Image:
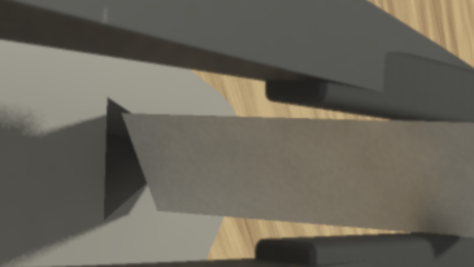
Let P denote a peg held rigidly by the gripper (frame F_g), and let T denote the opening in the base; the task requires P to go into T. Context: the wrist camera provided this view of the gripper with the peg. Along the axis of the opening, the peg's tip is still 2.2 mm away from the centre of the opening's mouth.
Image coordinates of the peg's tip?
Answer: [161, 148]
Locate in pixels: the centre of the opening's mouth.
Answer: [133, 155]
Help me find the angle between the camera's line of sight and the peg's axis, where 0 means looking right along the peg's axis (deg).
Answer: 46
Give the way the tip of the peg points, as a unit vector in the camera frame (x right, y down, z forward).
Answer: [-0.90, -0.04, 0.43]
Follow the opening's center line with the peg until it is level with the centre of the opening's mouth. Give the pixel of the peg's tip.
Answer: [149, 146]
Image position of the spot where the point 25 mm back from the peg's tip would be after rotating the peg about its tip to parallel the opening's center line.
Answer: [301, 177]
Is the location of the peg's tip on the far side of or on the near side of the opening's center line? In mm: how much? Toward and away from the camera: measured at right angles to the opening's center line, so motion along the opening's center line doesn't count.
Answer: 2.6 mm to the far side
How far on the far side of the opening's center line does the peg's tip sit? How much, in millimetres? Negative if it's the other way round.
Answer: 2.6
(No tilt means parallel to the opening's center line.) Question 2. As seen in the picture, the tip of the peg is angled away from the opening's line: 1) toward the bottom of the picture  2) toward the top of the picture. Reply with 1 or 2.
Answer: 1
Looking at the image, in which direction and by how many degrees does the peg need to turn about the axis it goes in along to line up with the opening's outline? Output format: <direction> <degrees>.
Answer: clockwise 21
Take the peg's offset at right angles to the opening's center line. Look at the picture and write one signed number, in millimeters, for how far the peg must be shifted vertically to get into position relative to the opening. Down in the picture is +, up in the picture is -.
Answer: +1.8 mm
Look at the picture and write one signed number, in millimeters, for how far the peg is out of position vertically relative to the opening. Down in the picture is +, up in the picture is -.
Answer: -1.8 mm
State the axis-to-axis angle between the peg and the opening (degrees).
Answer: 7
